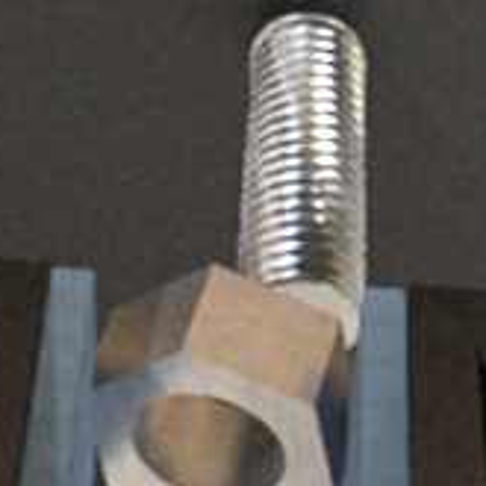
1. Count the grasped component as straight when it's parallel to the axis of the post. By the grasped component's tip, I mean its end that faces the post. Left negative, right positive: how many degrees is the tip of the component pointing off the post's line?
12°
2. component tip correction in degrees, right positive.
-12
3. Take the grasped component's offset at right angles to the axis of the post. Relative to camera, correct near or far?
Far
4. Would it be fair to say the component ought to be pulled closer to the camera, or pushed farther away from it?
pushed
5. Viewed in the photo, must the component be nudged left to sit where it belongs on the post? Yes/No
No
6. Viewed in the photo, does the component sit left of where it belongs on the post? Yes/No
Yes
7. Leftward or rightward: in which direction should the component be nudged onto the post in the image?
Rightward
